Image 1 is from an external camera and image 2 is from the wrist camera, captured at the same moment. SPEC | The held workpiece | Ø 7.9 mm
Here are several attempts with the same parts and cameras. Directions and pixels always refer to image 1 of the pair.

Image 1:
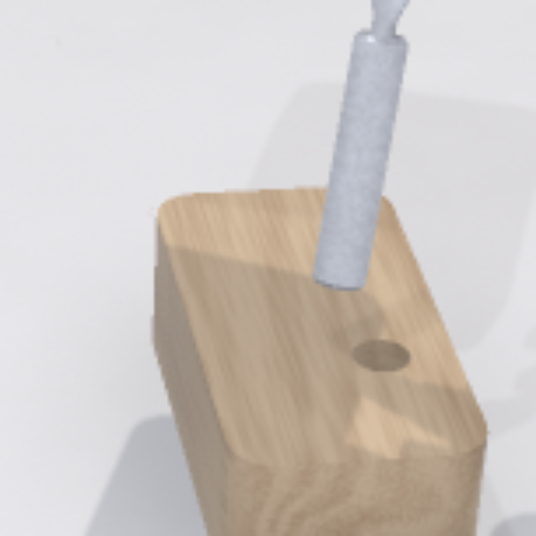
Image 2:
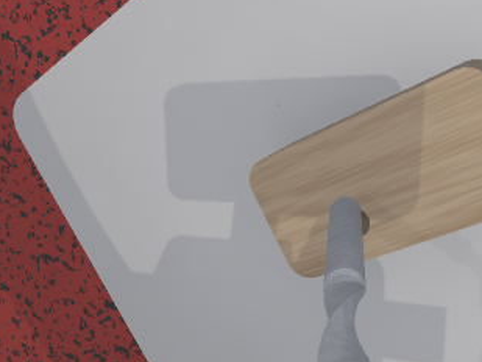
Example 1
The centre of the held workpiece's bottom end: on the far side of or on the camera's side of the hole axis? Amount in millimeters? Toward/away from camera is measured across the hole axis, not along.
2.4 mm to the far side

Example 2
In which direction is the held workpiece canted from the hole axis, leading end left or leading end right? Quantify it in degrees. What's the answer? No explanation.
5° left

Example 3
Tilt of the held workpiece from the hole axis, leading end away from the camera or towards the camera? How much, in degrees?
19° towards

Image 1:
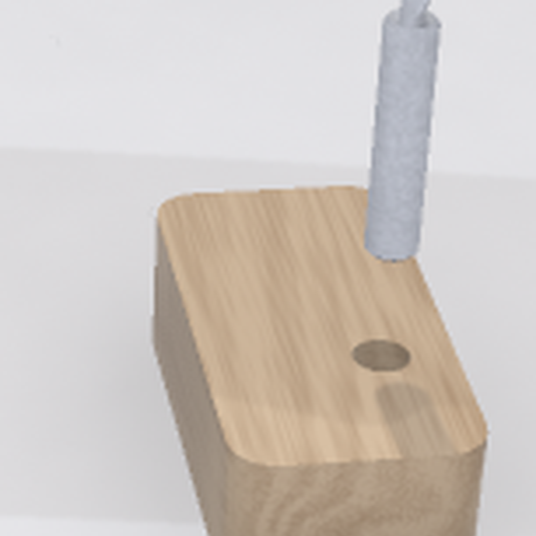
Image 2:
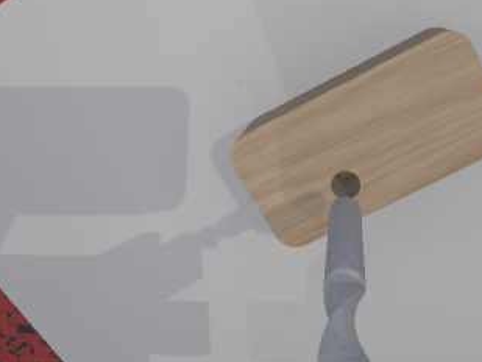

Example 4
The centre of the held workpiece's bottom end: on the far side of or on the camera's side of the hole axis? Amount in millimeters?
0.0 mm

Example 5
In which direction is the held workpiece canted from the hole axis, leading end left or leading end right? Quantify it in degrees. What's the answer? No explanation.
0°

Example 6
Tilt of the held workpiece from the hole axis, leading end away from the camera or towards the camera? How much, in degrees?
0°

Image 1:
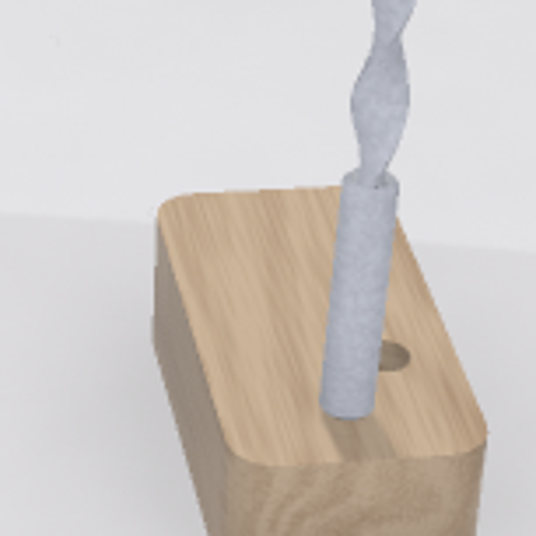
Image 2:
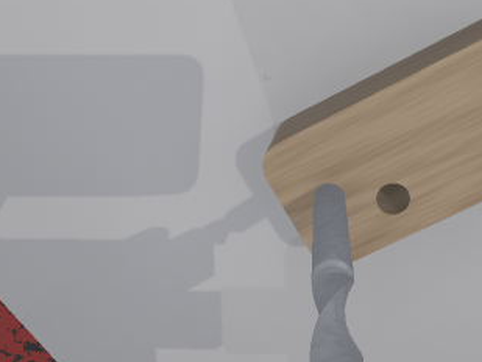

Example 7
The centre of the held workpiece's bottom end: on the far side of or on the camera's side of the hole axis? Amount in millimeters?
15.6 mm to the camera's side

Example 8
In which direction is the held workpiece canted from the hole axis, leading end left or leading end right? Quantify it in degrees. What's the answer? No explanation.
1° left

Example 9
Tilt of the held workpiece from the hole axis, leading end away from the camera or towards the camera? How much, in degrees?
3° towards

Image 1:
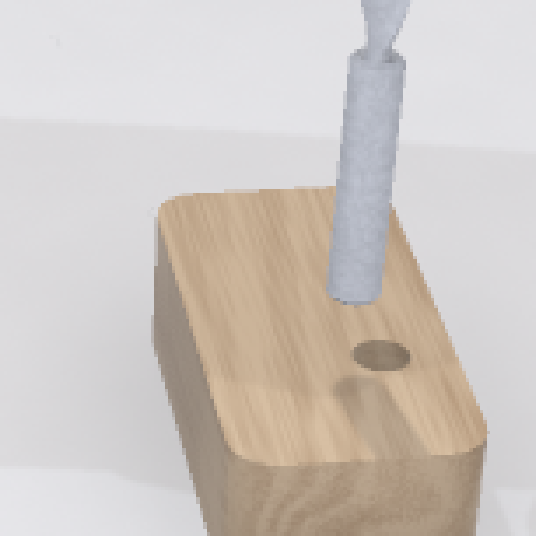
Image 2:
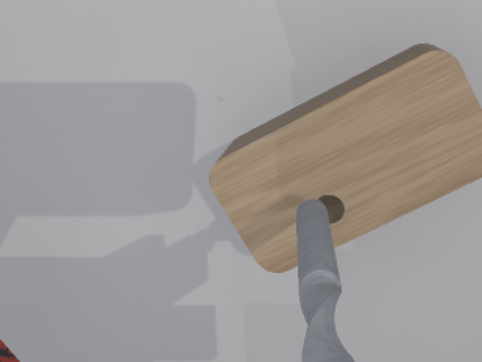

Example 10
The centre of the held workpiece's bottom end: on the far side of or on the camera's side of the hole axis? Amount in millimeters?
3.0 mm to the camera's side

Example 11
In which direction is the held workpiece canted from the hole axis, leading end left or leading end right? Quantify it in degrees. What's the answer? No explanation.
1° left

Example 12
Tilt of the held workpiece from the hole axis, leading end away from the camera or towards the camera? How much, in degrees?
6° towards

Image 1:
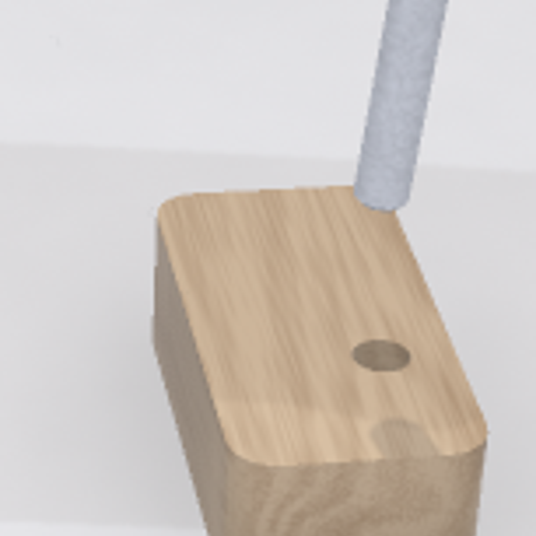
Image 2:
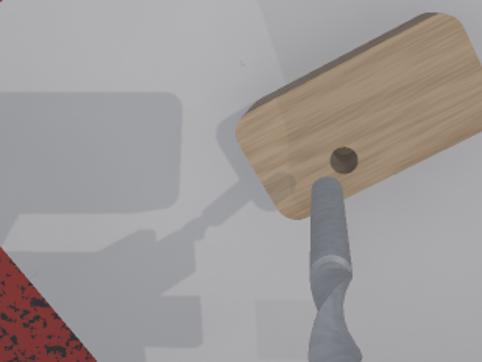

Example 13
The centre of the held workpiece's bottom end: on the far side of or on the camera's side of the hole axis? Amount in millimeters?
3.7 mm to the camera's side

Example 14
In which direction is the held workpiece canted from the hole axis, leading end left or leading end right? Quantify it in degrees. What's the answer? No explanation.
5° left

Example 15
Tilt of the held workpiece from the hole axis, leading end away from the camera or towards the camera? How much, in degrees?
2° towards

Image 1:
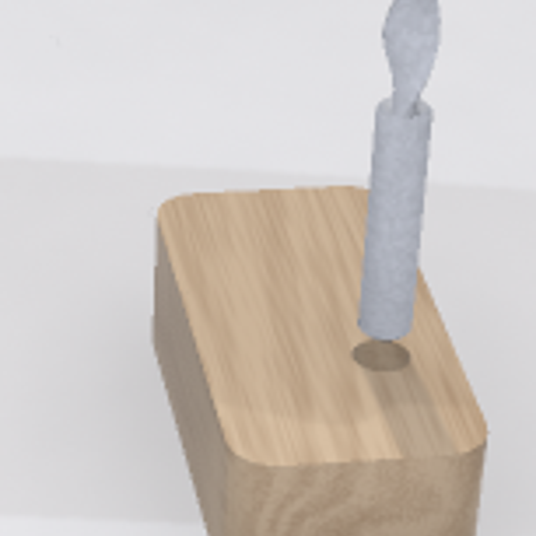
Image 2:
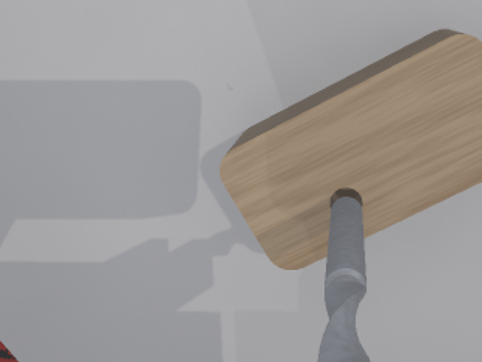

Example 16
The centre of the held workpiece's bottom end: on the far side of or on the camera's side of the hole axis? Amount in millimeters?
0.2 mm to the far side

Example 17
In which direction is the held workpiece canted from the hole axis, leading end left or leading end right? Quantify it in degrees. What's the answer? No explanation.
0°

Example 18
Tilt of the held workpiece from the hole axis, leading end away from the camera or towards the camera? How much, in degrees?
0°
